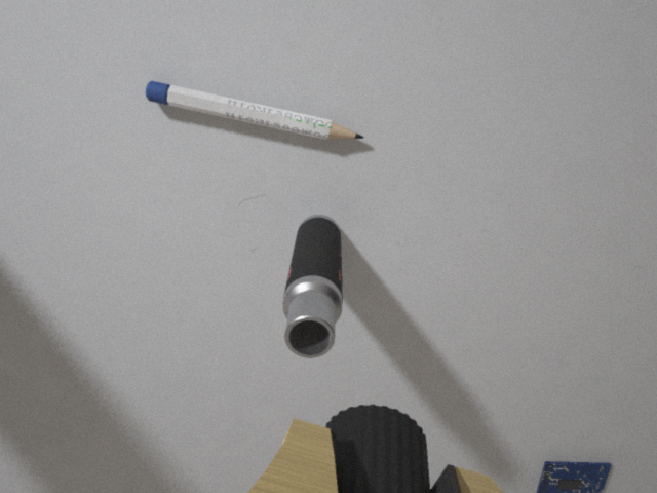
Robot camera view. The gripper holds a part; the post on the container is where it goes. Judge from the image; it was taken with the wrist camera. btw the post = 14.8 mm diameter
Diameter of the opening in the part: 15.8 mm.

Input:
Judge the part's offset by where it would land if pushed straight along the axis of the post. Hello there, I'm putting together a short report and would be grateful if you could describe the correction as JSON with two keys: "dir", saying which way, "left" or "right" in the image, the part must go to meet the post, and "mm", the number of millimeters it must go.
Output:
{"dir": "left", "mm": 15.2}
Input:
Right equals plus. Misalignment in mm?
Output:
15.2 mm
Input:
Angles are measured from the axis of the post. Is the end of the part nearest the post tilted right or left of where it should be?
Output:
right
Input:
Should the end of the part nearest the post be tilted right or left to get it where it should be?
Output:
left
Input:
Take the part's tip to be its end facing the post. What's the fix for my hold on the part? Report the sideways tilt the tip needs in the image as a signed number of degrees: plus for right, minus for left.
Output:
-6°
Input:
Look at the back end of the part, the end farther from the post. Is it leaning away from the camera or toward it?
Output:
Away
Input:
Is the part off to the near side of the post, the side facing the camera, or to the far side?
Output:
near
